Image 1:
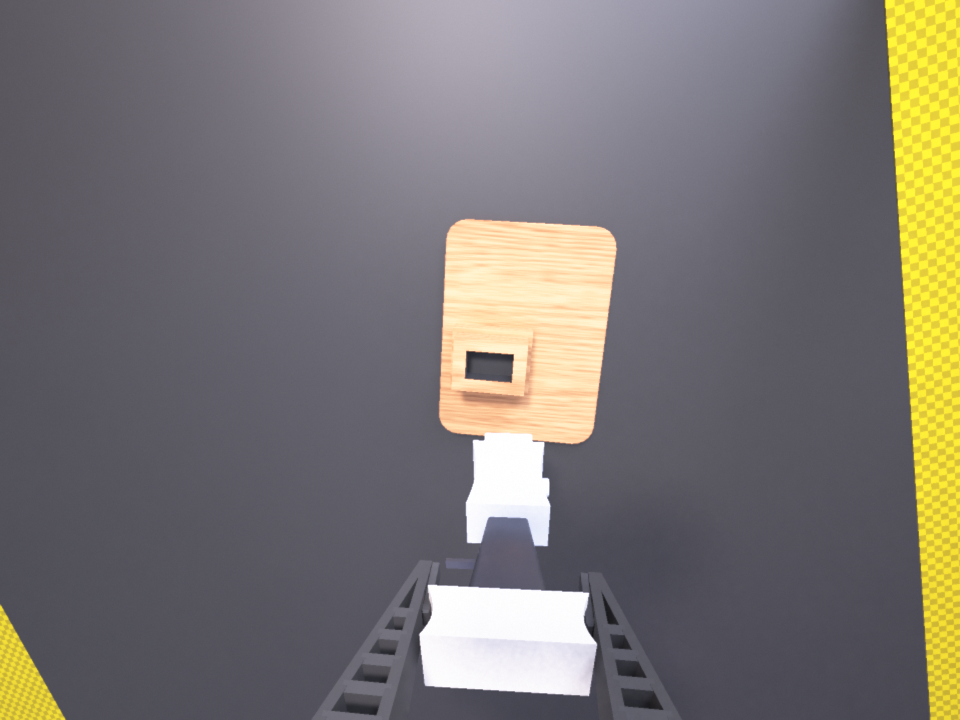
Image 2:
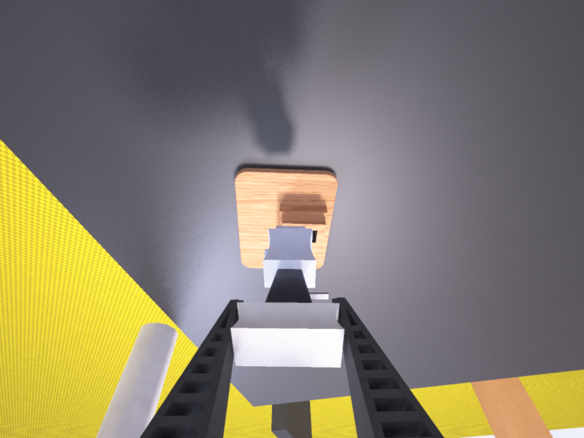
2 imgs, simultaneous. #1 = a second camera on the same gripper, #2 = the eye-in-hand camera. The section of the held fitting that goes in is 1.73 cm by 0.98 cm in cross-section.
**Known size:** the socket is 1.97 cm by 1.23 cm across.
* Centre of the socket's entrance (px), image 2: [302, 236]
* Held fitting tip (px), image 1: [508, 443]
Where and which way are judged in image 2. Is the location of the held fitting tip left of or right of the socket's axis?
Left
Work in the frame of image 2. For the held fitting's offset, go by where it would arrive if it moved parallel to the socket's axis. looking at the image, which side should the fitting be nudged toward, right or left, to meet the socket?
right
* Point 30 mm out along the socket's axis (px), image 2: [305, 268]
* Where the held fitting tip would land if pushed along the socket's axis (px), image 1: [509, 421]
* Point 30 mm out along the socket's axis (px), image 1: [483, 389]
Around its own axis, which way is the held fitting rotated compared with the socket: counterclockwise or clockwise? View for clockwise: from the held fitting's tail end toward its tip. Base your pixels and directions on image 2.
Counterclockwise
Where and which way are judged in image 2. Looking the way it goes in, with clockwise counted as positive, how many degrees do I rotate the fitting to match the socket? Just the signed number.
+3.1
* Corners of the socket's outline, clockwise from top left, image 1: [466, 350], [514, 354], [512, 382], [464, 379]
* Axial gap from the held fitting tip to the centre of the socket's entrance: 22.4 mm
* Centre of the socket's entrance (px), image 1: [489, 366]
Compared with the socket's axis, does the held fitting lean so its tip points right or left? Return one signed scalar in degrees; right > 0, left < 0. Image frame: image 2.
0.9
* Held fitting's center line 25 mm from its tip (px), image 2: [290, 256]
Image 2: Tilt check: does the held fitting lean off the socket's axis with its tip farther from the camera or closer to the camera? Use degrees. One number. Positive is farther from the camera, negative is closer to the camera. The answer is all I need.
12.5
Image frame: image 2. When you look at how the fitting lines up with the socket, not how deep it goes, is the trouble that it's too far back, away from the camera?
No
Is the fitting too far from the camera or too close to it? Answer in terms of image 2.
Too close to the camera, by 24.2 mm.
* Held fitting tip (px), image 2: [290, 232]
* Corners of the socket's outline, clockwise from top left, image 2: [289, 229], [317, 230], [315, 242], [288, 242]
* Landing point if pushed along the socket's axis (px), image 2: [290, 209]
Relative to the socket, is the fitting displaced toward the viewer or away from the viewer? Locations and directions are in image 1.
Away from the viewer
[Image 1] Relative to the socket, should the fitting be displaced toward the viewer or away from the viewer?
Toward the viewer
